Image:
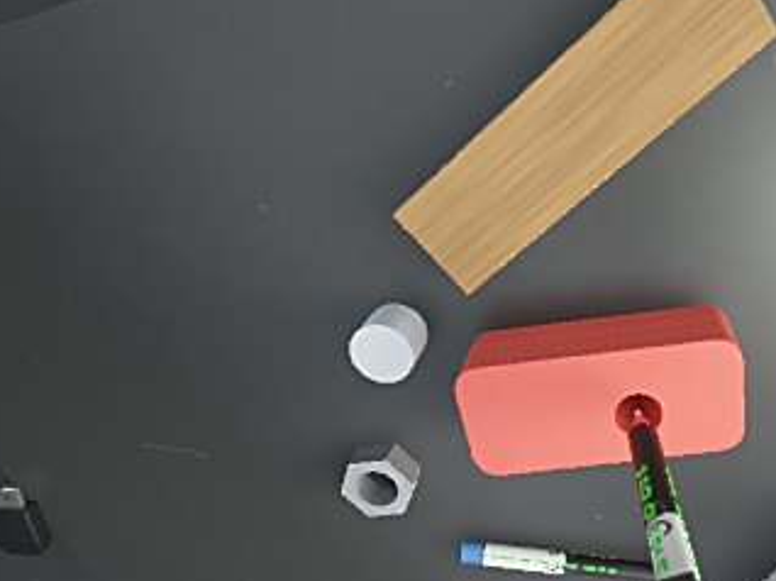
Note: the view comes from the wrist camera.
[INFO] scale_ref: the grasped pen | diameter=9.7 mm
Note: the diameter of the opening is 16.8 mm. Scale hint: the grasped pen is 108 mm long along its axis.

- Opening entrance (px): (638, 415)
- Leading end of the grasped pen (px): (636, 411)
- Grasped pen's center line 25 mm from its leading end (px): (646, 450)
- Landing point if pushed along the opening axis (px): (636, 402)
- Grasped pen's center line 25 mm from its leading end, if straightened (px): (639, 450)

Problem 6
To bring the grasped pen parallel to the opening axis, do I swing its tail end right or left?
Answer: Left

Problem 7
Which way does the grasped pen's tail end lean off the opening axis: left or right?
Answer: Right

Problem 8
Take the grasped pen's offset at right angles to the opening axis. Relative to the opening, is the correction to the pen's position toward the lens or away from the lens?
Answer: Away from the lens
